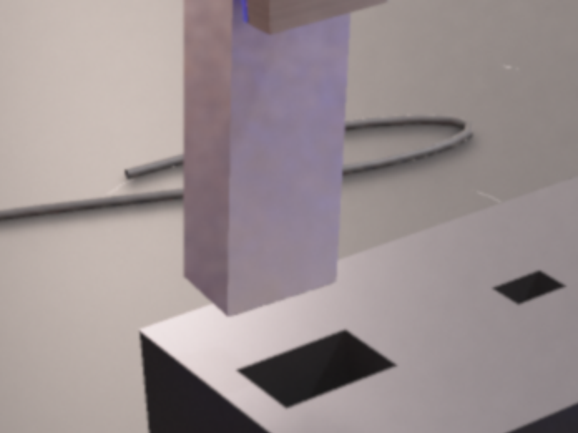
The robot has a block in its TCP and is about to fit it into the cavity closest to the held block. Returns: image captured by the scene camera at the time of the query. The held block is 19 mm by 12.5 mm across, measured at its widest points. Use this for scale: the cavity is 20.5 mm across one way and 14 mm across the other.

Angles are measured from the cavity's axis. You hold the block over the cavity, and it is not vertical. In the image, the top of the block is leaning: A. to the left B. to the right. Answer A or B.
B

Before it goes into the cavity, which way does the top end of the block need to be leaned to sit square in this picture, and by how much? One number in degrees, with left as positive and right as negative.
3.9°

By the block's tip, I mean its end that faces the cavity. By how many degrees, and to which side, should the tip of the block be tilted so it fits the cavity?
3.9° to the right

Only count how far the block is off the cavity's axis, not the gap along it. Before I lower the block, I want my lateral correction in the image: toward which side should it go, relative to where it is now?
The right.

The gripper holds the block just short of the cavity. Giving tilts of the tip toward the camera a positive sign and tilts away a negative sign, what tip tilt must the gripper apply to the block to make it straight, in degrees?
+4.3°

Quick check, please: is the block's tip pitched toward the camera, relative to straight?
No

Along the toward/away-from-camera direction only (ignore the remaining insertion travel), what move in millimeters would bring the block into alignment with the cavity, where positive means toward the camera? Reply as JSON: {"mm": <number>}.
{"mm": 1}
